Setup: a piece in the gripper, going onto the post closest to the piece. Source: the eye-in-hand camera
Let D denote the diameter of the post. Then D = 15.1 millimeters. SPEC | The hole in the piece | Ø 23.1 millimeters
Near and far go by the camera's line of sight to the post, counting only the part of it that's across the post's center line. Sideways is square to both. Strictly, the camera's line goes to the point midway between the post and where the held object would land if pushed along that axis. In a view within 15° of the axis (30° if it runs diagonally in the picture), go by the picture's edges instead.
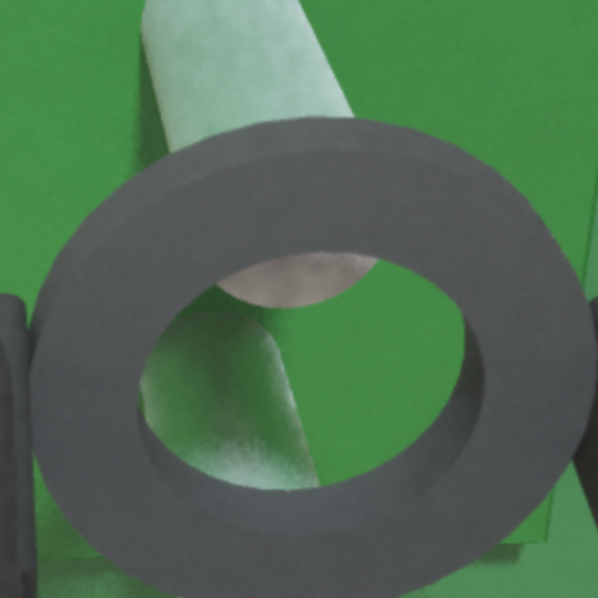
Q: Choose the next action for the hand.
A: It's lined up and straight, so guide it straight on.
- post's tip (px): (291, 223)
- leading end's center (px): (296, 358)
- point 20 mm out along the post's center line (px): (347, 377)
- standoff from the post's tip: 12.6 mm
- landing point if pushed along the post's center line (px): (266, 263)
